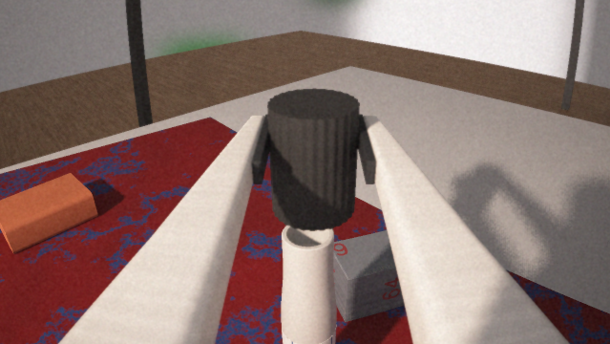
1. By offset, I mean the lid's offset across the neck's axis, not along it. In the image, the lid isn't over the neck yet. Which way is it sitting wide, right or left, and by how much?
Right, 2 mm
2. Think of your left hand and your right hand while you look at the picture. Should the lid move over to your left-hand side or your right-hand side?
It should move over to the left-hand side.
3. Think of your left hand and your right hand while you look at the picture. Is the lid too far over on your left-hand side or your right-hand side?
It's too far over on the right-hand side.
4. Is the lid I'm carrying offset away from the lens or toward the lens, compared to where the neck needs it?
It's offset toward the lens.
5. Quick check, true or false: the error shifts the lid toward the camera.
True
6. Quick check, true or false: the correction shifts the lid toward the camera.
False
